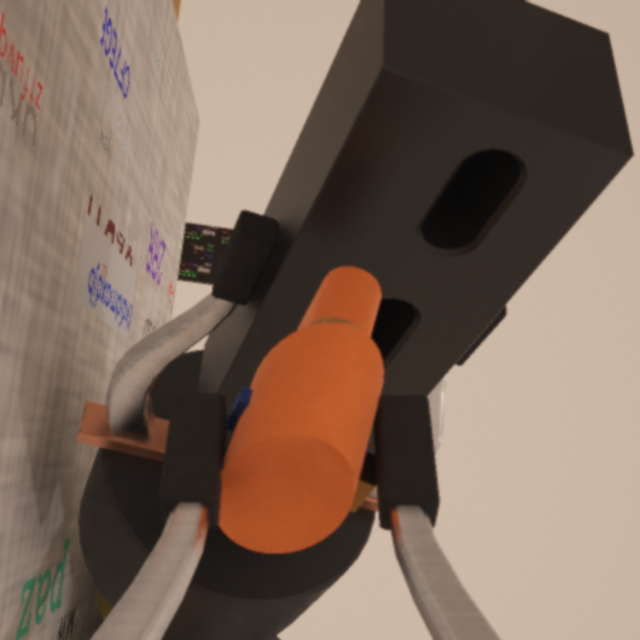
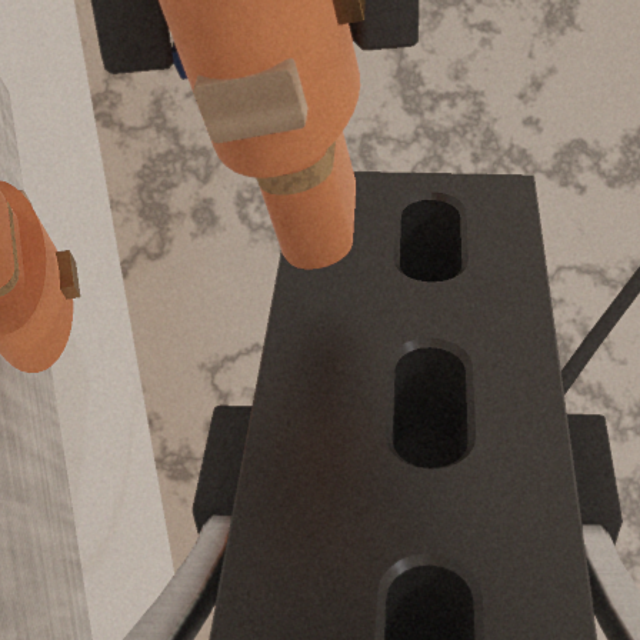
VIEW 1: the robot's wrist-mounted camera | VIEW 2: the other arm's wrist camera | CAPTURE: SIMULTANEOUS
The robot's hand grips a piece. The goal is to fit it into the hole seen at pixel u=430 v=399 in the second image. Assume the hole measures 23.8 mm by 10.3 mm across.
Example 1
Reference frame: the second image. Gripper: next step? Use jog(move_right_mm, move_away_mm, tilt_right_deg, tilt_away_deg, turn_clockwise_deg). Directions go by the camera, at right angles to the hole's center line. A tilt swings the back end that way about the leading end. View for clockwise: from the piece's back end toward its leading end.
jog(15.1, -21.9, 11, 0, 1)
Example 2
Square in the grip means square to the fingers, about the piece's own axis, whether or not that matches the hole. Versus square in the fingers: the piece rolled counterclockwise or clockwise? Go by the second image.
clockwise
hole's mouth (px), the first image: (376, 338)
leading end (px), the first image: (338, 310)
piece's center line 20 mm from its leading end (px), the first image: (311, 397)
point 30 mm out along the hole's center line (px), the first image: (373, 463)
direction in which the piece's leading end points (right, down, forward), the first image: [0.25, -0.78, 0.58]
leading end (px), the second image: (321, 220)
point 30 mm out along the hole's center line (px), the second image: (439, 218)
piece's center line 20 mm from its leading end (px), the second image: (284, 92)
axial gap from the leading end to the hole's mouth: 14.8 mm
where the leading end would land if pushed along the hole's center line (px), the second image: (326, 300)
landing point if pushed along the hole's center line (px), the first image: (341, 249)
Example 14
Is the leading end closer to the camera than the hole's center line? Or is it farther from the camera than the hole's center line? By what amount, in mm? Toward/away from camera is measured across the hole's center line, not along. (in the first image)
25.6 mm closer
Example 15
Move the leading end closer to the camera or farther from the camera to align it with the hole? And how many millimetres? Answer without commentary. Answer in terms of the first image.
25.6 mm farther
